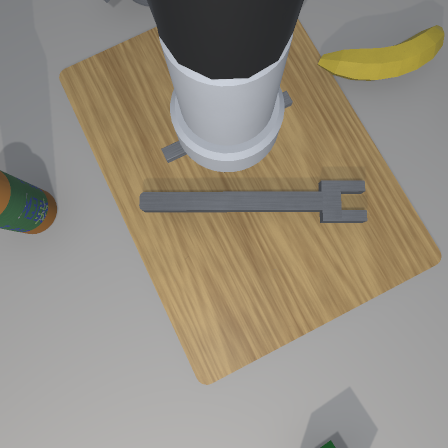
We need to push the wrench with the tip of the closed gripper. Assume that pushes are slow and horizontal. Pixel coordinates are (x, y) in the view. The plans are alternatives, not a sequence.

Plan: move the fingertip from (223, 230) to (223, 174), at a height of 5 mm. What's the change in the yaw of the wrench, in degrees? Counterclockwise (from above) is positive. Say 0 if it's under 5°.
-26

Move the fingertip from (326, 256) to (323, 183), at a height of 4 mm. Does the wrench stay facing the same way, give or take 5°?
No.

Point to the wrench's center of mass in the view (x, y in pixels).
(261, 202)

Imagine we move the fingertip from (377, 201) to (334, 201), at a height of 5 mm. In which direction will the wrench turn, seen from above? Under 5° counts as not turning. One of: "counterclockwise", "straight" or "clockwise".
straight

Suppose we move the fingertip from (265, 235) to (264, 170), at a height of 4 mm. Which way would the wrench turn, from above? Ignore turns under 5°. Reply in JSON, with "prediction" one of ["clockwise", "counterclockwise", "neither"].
{"prediction": "counterclockwise"}

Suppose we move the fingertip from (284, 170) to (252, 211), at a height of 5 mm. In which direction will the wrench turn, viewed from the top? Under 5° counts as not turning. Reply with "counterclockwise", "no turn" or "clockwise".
no turn

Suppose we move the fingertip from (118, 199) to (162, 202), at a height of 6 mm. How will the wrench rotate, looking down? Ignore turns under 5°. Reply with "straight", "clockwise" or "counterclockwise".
straight

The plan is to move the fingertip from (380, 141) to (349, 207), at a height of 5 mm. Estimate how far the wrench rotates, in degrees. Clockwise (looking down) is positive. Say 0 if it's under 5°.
14

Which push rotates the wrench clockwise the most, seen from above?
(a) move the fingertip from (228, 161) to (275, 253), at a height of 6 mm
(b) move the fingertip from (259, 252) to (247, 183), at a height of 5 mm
(b)

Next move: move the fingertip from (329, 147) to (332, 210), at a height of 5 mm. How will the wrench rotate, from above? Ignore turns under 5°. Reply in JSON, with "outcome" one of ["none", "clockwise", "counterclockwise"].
{"outcome": "clockwise"}

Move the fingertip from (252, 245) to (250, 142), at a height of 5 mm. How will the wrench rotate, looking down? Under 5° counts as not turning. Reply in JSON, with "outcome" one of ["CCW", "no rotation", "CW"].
{"outcome": "CW"}

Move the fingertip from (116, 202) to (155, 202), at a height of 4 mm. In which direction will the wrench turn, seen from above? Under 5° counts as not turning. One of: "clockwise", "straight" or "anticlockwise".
straight
